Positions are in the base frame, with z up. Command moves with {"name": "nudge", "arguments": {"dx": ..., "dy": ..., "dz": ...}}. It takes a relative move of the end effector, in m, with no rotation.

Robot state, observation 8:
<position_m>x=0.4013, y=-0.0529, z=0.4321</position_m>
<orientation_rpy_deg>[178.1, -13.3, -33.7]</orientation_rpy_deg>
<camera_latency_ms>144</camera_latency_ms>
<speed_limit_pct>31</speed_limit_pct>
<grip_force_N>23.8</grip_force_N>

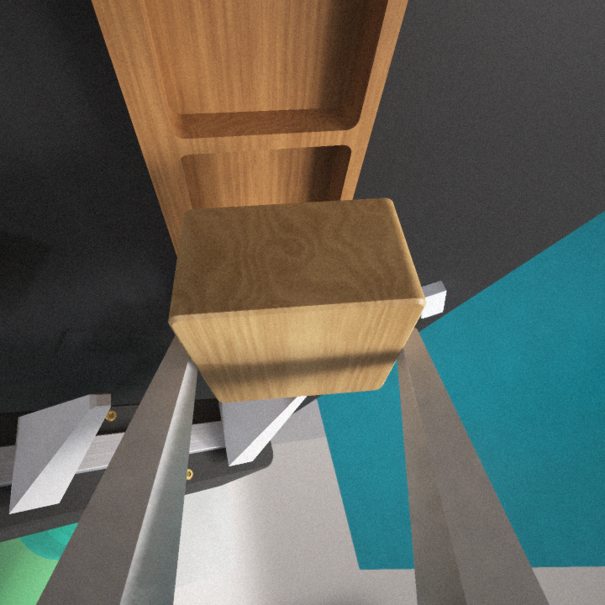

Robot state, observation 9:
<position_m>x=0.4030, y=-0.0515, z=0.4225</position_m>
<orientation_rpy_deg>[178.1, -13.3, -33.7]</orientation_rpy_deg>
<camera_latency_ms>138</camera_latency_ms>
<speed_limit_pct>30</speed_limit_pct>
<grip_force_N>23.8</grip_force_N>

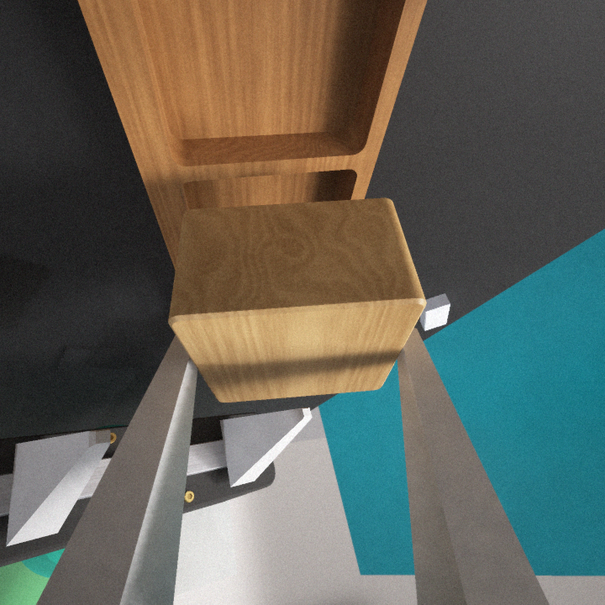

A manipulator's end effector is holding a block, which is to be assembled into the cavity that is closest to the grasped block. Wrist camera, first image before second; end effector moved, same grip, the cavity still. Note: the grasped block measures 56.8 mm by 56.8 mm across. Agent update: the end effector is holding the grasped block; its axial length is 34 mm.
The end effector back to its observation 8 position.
{"name": "nudge", "arguments": {"dx": -0.0017, "dy": -0.0014, "dz": 0.0096}}
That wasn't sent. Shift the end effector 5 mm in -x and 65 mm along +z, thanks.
{"name": "nudge", "arguments": {"dx": -0.0050, "dy": 0.0000, "dz": 0.0650}}
